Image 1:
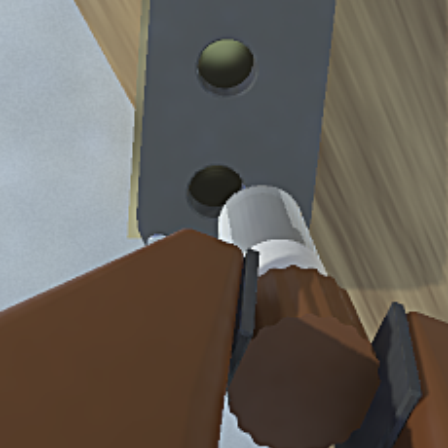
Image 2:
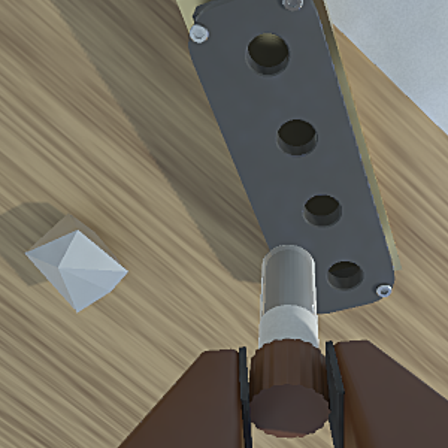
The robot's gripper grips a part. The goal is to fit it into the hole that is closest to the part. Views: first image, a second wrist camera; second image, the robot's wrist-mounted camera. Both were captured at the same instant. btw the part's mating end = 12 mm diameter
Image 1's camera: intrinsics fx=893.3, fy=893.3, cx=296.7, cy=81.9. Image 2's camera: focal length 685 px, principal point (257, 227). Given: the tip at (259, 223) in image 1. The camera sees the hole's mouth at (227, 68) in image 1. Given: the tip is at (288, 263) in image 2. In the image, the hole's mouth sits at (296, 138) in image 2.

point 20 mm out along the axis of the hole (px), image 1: (233, 92)
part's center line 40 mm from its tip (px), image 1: (299, 368)
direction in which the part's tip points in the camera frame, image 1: [-0.14, -0.21, 0.97]
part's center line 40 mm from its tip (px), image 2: (288, 397)
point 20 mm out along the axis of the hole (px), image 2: (296, 167)
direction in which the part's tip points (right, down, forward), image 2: [0.03, -0.58, 0.81]
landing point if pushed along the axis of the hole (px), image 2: (291, 127)
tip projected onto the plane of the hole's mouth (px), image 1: (227, 88)
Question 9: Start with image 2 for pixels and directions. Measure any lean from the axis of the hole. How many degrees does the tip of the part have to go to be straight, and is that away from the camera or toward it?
2°, away from the camera
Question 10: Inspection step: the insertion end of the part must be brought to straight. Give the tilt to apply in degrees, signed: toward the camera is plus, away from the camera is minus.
-2°
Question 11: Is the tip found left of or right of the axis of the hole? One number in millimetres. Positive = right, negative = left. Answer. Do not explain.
-2
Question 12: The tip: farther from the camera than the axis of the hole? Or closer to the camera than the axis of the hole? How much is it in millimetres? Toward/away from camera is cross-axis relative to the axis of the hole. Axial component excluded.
closer, 4 mm
